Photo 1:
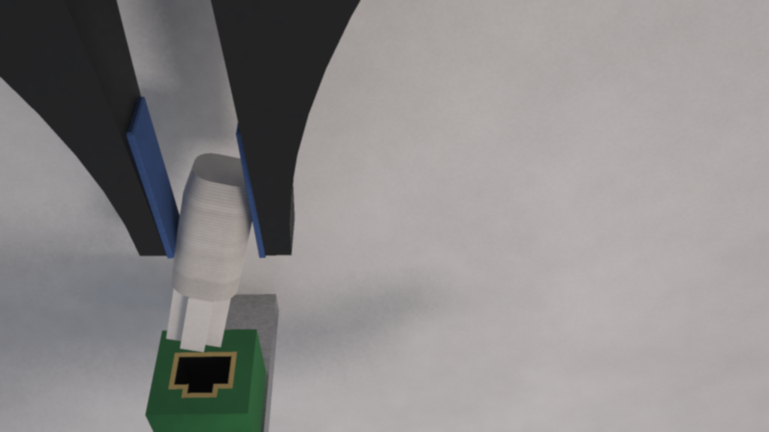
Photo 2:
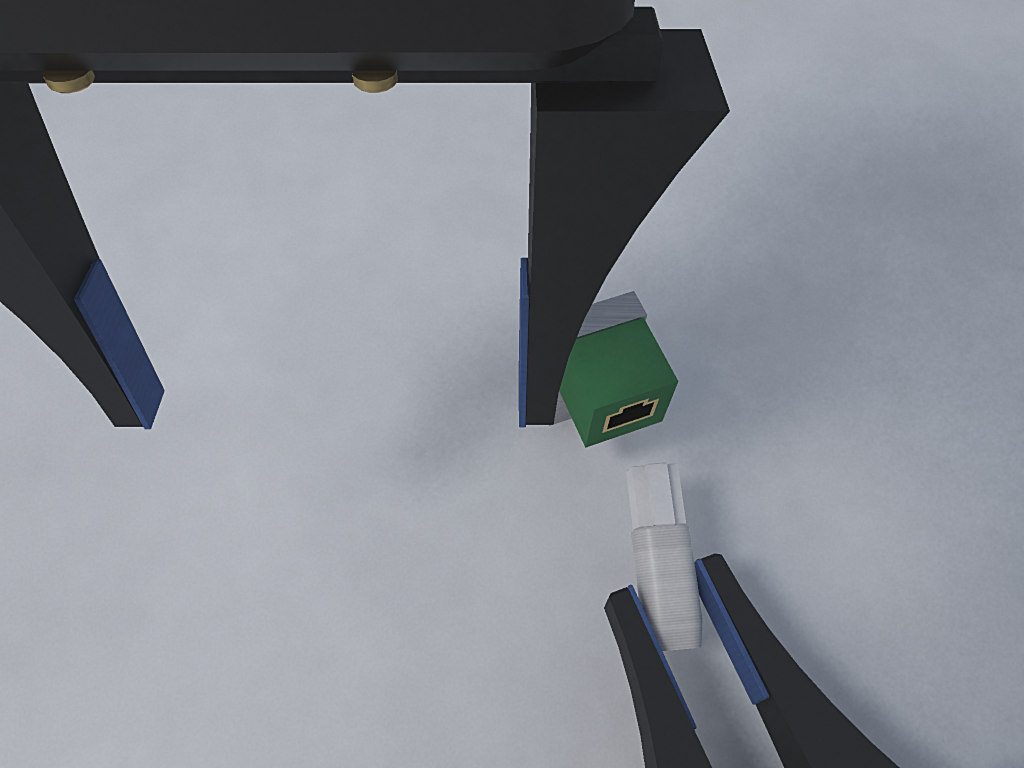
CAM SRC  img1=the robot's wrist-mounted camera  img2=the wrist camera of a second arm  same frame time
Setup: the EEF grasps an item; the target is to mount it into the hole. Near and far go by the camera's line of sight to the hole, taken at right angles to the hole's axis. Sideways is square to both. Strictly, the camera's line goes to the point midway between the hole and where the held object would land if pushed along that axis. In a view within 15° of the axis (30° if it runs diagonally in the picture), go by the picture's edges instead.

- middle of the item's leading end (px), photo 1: (195, 333)
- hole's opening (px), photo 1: (203, 370)
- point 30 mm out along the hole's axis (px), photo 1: (177, 295)
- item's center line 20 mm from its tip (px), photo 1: (208, 263)
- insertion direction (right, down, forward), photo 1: [0.00, 0.66, 0.75]
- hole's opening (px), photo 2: (630, 415)
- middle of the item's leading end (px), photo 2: (651, 467)
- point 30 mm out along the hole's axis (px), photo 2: (682, 520)
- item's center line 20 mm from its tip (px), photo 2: (662, 548)
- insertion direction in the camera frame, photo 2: [-0.35, -0.82, 0.45]
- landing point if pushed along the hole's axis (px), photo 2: (627, 418)
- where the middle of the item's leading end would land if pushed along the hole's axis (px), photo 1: (207, 366)
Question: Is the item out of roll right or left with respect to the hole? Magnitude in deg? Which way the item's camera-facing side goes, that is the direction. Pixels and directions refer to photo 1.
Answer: 1° left
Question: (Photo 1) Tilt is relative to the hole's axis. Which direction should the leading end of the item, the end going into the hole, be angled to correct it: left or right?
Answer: right
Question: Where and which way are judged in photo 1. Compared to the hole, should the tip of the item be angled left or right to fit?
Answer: Right.
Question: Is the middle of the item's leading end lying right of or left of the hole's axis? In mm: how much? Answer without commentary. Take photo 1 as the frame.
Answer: 1.0 mm right
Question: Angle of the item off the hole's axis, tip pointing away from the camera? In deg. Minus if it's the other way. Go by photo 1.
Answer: -7
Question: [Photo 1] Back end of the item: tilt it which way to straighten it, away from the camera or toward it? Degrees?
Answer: Toward the camera, 7°
